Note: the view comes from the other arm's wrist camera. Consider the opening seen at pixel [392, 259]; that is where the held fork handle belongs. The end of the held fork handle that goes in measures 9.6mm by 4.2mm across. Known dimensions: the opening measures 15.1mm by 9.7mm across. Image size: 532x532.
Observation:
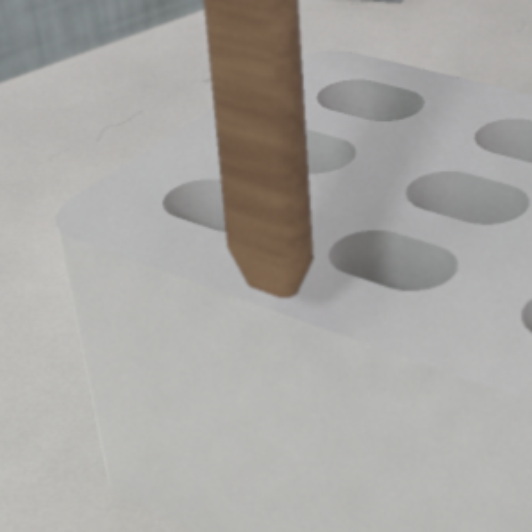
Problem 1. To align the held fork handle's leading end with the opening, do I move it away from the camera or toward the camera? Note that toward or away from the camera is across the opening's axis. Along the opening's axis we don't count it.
Away

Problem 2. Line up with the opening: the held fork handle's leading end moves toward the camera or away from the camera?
Away

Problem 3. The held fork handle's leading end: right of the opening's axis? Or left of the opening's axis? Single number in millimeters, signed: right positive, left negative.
-13

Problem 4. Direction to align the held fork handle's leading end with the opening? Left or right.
Right

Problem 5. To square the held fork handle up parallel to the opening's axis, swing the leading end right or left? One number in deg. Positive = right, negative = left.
+1

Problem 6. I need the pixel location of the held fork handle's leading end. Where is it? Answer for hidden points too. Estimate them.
(272, 286)

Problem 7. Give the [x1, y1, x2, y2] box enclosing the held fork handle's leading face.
[247, 275, 298, 298]

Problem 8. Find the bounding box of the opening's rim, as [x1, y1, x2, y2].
[328, 230, 458, 290]

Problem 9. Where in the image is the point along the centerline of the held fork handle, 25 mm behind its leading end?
(254, 47)

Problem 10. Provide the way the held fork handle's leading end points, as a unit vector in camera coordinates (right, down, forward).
[0.04, 0.84, 0.54]

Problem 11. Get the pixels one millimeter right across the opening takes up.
9.2

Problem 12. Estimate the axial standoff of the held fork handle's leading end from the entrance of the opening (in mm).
8 mm

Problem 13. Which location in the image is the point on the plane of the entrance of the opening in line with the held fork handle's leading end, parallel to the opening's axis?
(279, 350)
